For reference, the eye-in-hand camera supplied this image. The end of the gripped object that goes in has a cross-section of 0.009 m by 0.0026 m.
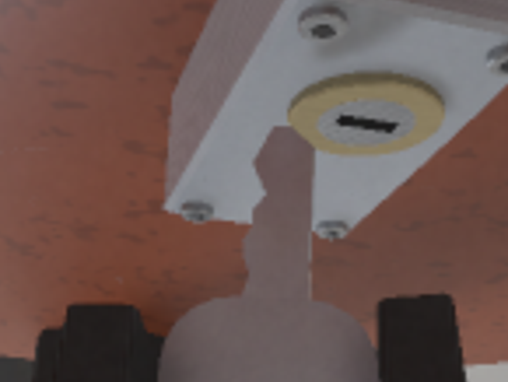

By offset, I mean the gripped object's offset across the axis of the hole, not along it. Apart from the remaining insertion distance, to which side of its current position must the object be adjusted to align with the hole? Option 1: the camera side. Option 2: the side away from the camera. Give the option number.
2

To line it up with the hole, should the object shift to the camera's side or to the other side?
the other side

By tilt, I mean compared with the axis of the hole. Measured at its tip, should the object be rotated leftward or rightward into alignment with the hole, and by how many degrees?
Leftward, 3°

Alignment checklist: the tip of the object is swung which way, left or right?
right

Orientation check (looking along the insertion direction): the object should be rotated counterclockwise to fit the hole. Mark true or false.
False

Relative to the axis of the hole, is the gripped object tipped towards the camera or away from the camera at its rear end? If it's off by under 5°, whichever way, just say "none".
none

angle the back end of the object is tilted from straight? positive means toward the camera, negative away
-4°

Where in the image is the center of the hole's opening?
[366, 123]

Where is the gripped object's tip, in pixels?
[283, 130]

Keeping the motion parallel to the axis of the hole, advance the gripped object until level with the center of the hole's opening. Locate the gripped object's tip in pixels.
[283, 94]

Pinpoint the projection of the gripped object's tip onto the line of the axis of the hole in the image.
[368, 157]
